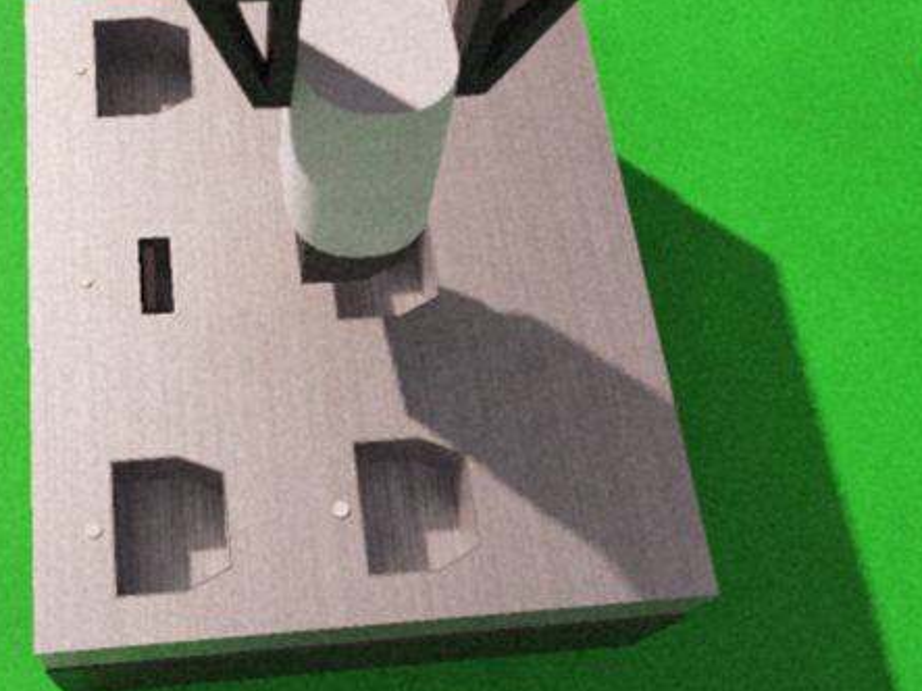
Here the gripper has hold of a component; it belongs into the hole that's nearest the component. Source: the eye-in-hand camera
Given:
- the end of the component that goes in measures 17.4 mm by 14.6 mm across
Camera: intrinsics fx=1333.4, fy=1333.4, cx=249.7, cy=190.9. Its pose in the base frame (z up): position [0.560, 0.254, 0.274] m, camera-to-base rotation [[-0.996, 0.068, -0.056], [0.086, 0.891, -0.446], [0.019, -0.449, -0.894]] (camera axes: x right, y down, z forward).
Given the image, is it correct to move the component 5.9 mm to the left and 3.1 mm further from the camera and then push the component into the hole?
No. That move goes the wrong way. Tilt the component's rear end 2° to the right and 8° nearer to the camera, pivoting on its tip. Move the component 5.9 mm to the right and 3.1 mm further from the camera. Then slide it straight in.
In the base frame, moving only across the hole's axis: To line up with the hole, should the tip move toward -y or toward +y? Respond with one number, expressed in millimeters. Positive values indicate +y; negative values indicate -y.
-1.0
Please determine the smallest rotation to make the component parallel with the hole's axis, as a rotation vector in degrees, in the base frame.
[-8, 0, 0]
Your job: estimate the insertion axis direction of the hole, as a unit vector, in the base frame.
[0.00, 0.00, -1.00]
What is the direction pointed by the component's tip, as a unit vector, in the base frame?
[0.01, 0.14, -0.99]
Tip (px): x=346, y=228
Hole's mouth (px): x=381, y=259
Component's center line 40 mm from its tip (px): x=372, y=37
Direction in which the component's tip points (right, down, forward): [-0.02, 0.57, 0.82]
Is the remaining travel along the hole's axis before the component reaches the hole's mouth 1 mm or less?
No
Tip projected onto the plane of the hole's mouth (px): x=338, y=268
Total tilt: 8°
